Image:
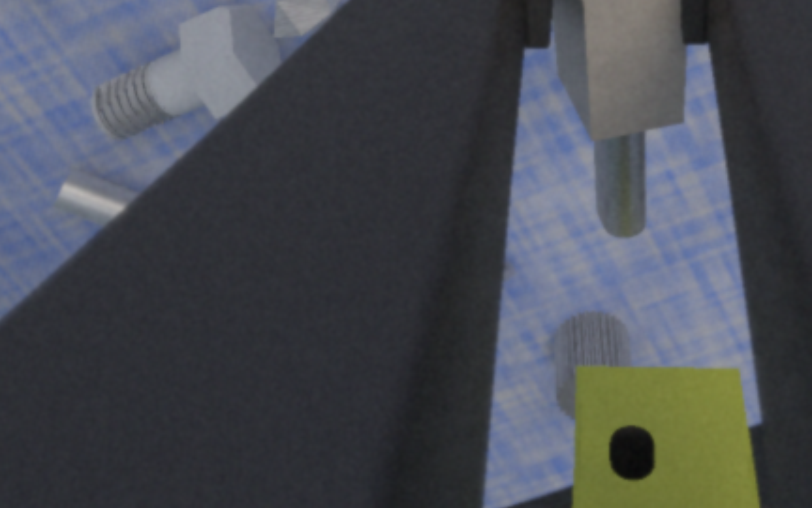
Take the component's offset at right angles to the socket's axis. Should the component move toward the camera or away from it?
toward
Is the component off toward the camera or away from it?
away
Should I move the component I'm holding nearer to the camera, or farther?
I should move it nearer.
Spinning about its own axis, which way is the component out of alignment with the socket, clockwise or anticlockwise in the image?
It's out anticlockwise.
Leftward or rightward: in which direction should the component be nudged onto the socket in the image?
Rightward
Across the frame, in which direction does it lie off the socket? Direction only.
left
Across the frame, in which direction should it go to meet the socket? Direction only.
right
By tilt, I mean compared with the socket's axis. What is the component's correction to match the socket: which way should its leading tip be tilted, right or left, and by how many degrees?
Left, 2 degrees
